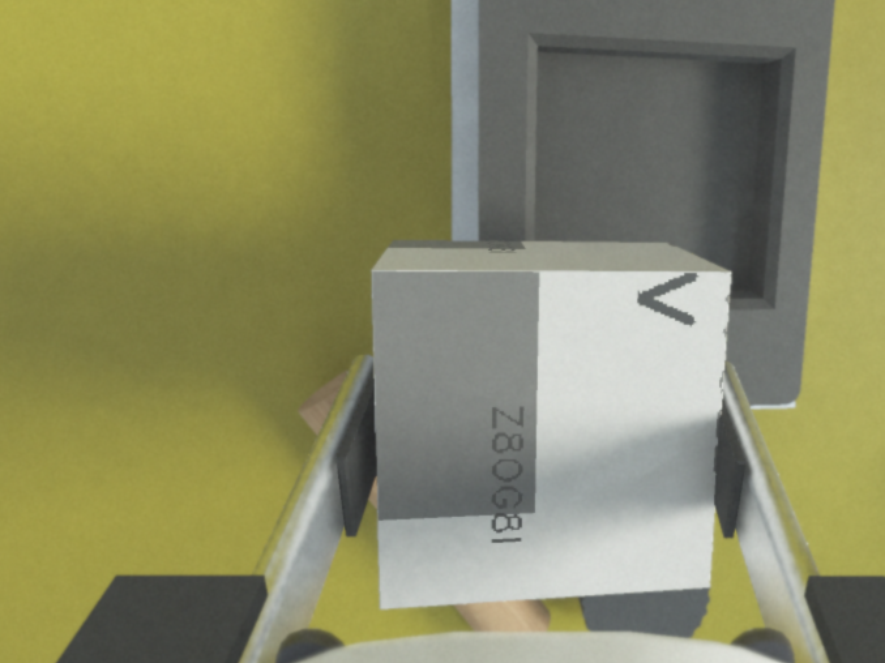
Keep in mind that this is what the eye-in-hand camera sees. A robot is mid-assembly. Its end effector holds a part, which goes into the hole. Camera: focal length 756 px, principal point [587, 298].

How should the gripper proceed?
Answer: Shift the part 27.4 mm to the right and 33.8 mm toward the top of the picture. Then slide it straight in.
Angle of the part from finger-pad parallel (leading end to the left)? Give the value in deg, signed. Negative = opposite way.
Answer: 7
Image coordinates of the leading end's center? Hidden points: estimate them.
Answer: [532, 373]
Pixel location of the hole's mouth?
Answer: [659, 179]
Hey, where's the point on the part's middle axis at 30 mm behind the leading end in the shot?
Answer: [552, 434]
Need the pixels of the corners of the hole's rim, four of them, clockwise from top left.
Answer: [538, 44], [785, 57], [766, 300], [534, 300]
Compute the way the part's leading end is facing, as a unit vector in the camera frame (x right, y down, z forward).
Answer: [-0.16, -0.19, 0.97]
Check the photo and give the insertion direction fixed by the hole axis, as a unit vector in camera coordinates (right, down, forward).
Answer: [-0.15, -0.20, 0.97]
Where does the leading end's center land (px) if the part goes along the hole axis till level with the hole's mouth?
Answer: [525, 348]
